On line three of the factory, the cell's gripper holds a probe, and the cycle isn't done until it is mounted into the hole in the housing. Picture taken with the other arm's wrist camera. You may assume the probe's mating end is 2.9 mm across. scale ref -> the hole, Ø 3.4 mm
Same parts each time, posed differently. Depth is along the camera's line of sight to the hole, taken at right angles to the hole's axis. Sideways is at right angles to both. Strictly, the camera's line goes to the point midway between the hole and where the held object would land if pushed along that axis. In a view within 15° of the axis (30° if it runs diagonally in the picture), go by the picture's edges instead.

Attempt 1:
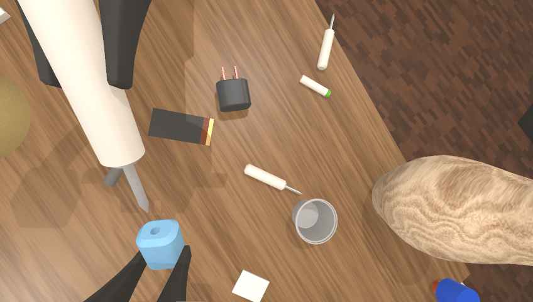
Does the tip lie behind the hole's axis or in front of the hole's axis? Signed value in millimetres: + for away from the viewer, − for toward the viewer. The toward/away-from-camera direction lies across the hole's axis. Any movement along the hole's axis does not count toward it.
0.0
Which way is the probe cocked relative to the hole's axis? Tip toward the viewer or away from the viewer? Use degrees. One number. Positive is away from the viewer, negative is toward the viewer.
0

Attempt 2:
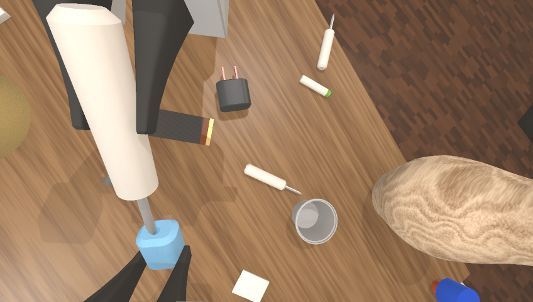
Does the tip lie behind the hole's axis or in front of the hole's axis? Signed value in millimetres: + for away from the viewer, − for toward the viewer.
-1.1
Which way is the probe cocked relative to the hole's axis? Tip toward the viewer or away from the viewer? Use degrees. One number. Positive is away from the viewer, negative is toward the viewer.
4

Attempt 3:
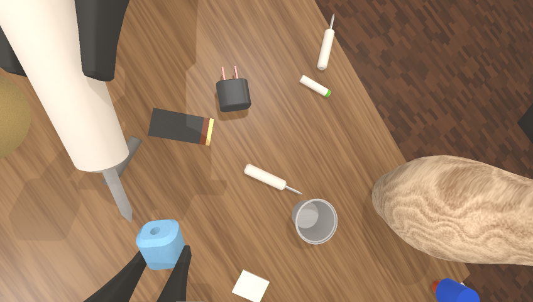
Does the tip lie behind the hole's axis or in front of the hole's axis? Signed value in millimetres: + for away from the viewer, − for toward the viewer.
-4.9

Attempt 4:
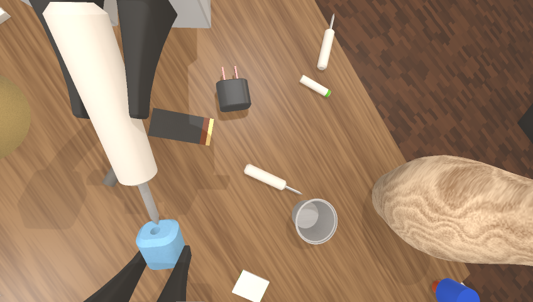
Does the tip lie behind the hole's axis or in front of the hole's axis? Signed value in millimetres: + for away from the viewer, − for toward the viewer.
2.3
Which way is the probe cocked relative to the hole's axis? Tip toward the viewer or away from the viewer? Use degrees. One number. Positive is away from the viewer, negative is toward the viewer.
-1
